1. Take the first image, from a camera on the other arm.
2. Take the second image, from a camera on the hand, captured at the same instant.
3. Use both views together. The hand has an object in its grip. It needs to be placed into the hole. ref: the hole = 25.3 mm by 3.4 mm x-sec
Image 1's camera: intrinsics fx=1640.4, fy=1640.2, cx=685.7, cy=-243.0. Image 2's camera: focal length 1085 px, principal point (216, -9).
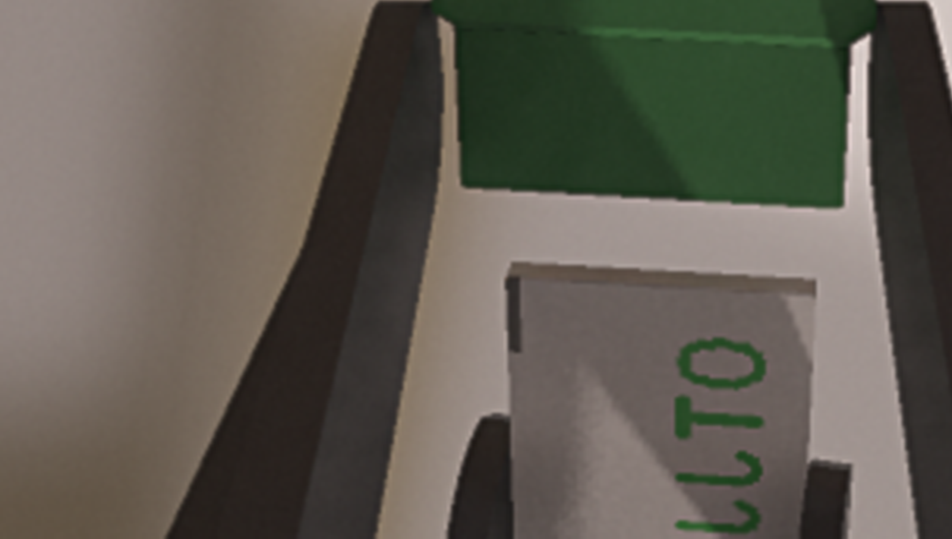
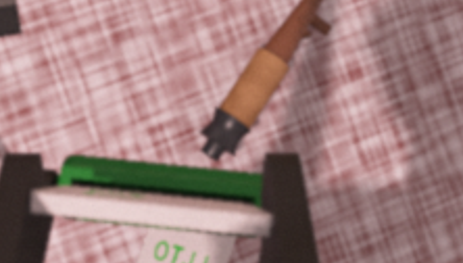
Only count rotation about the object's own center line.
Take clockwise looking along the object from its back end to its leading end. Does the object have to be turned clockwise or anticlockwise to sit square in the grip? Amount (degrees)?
anticlockwise, 5.9°

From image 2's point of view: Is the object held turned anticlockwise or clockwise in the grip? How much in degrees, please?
clockwise, 5.9°

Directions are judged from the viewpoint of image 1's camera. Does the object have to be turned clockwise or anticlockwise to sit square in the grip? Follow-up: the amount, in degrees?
clockwise, 5.9°

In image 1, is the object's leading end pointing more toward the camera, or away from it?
toward
